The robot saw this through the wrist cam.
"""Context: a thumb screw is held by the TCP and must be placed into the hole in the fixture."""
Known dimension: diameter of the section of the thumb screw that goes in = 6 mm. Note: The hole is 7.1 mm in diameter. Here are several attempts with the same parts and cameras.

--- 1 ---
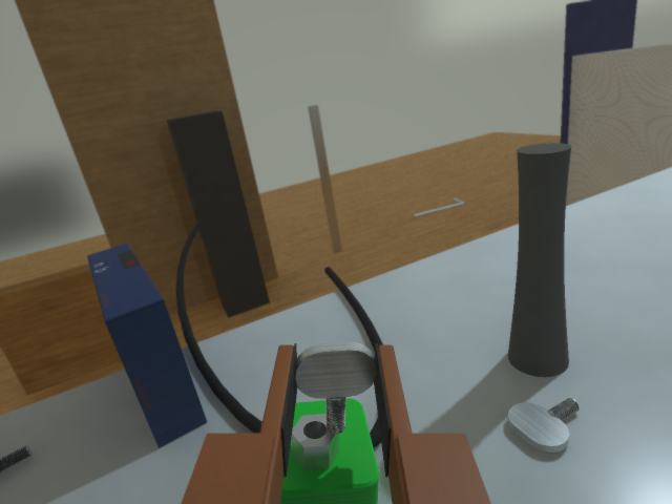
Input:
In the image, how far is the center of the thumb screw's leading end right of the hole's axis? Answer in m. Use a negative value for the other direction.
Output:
0.0064
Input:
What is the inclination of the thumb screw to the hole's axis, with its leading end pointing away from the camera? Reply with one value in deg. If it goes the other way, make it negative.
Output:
0.1
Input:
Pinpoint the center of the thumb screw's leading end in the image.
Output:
[335, 427]
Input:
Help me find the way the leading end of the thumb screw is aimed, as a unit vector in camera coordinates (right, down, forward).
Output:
[0.00, 0.93, 0.37]

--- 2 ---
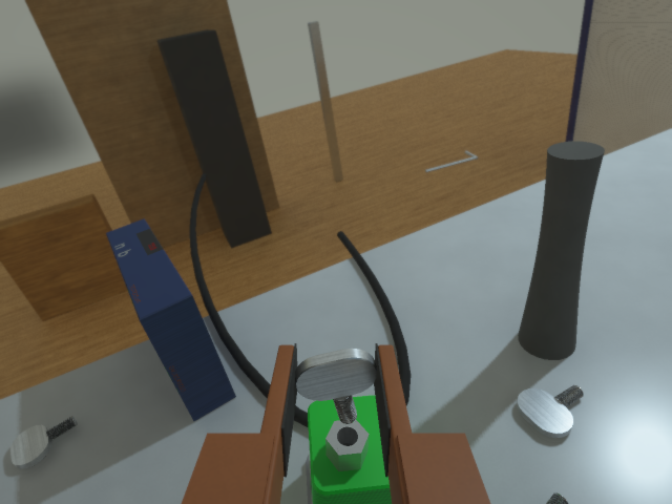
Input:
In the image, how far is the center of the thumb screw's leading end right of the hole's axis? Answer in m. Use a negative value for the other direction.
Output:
0.0001
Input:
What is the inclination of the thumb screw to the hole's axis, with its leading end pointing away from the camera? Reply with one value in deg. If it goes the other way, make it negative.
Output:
5.5
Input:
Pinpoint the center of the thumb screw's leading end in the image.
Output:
[348, 416]
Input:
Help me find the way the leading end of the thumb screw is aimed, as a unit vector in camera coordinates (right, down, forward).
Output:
[0.18, 0.79, 0.58]

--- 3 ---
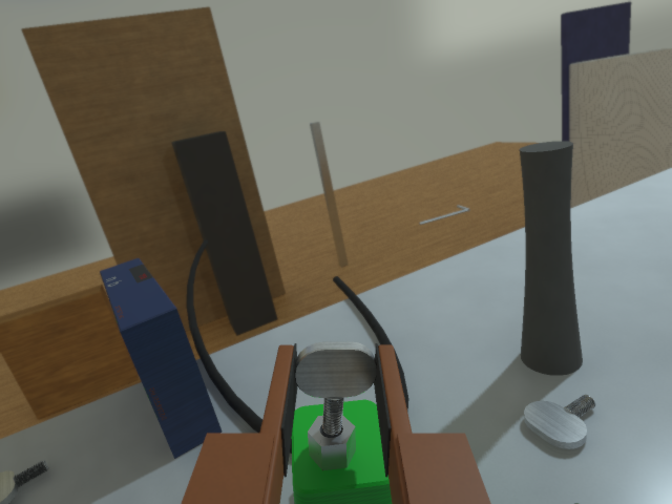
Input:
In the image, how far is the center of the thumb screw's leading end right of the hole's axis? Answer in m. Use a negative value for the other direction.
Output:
0.0002
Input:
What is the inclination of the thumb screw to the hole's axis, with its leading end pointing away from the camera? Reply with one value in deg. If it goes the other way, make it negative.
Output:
0.3
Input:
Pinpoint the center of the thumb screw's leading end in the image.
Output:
[331, 428]
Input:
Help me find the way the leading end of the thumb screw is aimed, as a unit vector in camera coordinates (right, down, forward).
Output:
[-0.06, 0.94, 0.33]

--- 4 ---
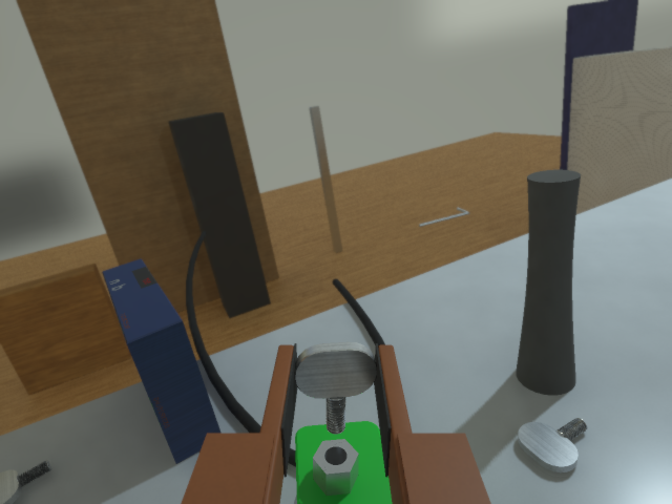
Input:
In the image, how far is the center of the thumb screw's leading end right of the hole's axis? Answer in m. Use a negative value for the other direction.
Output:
0.0000
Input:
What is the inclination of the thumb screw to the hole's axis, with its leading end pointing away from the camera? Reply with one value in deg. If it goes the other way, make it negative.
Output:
0.0
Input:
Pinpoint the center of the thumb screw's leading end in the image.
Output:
[335, 427]
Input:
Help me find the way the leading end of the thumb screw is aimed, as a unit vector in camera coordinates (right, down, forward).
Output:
[0.00, 0.93, 0.37]

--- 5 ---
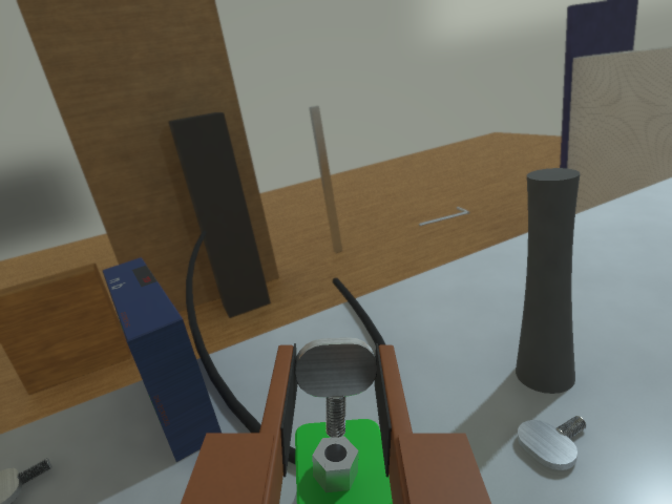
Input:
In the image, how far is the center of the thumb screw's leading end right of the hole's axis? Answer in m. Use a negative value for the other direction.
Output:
0.0000
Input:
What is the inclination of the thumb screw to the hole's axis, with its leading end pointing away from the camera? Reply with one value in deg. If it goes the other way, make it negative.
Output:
-9.6
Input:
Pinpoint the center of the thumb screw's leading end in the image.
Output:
[335, 432]
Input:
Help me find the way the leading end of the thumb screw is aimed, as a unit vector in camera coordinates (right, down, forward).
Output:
[0.00, 0.98, 0.21]
